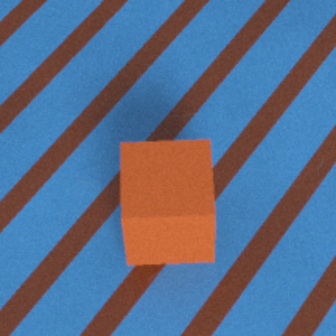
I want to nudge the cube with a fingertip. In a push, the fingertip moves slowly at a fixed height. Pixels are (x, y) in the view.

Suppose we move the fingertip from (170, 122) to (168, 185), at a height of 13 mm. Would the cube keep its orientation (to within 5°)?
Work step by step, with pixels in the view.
In the view, it goes mostly down.
The center of mass is at (168, 203).
The push's line passes through the center of mass.
Pushing down, through the center of mass, slides it with almost no turn.
Answer: Yes
